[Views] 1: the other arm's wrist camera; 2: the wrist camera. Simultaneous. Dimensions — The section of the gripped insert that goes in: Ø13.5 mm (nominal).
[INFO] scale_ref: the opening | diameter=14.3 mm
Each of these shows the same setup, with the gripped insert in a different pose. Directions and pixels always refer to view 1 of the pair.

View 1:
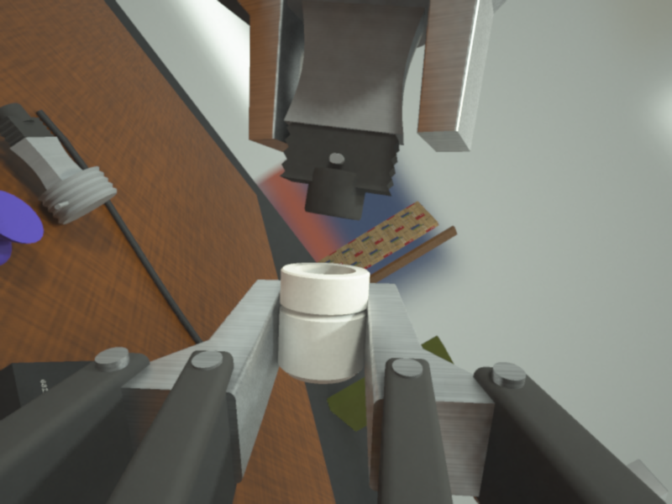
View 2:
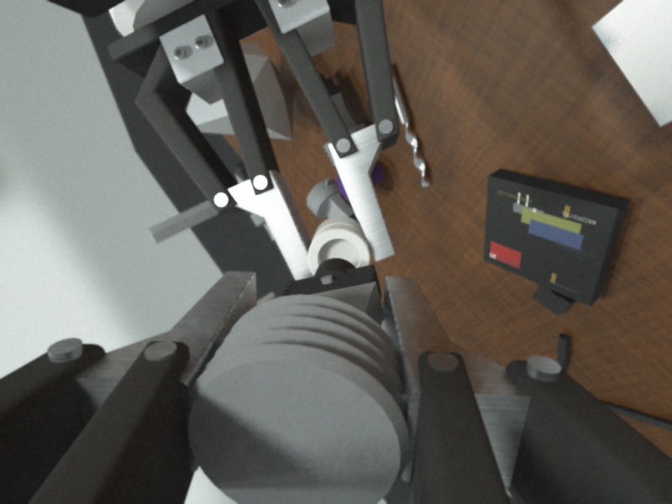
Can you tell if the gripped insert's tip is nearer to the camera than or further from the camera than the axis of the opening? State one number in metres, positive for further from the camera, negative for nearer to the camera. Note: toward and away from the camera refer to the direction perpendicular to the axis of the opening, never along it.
0.0017
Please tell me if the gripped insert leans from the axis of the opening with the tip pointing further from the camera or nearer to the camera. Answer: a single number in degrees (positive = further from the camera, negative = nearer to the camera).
-2

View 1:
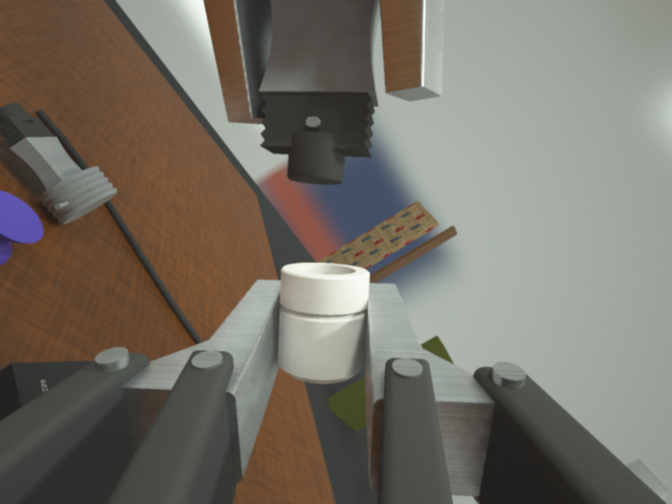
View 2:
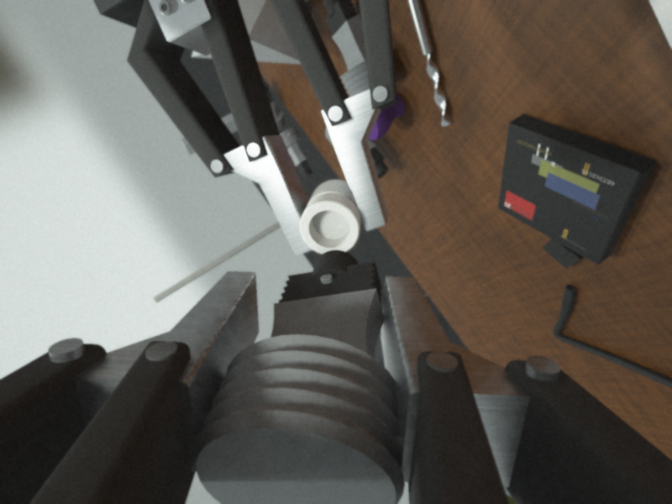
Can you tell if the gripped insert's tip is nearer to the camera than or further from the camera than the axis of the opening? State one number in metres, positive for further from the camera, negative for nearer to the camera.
0.0048
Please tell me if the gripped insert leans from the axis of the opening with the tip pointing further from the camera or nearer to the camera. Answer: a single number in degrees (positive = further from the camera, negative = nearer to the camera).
-3

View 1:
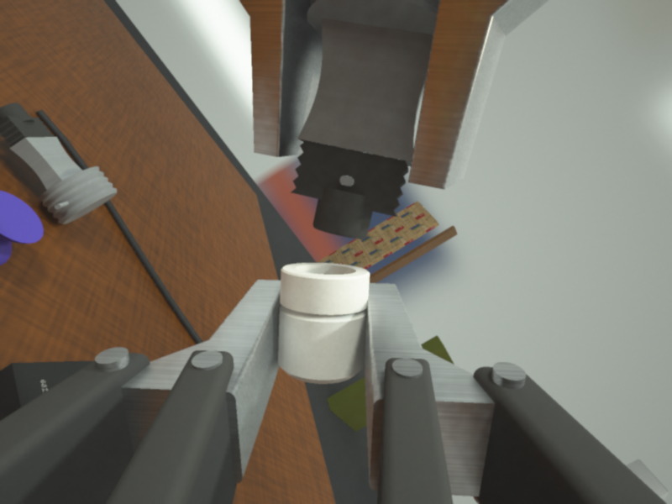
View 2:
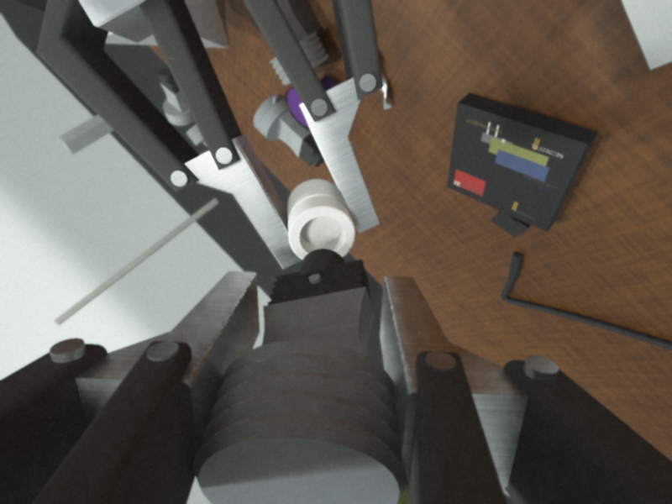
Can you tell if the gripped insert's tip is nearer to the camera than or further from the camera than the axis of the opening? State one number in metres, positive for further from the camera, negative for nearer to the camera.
0.0046
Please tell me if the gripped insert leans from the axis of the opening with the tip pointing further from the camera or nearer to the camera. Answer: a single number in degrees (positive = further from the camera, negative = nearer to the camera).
2

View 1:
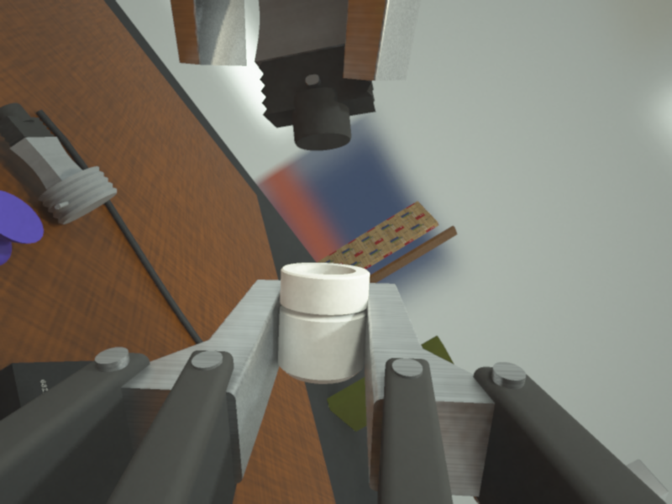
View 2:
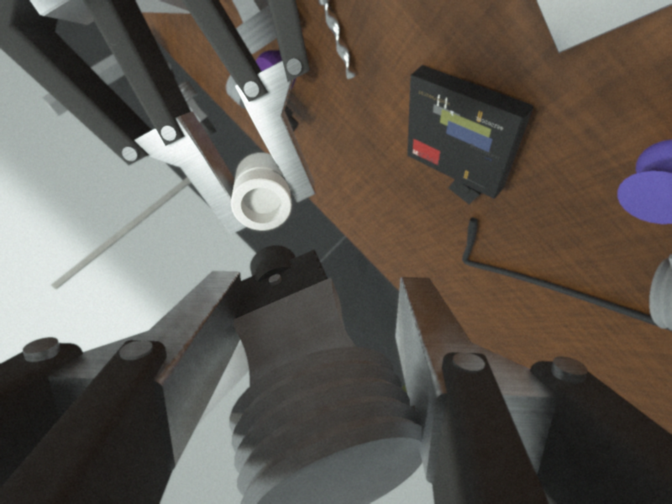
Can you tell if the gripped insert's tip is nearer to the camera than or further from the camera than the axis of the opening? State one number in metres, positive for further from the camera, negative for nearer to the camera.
0.0037
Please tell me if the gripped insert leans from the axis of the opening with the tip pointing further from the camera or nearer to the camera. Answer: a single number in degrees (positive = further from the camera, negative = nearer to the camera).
-8
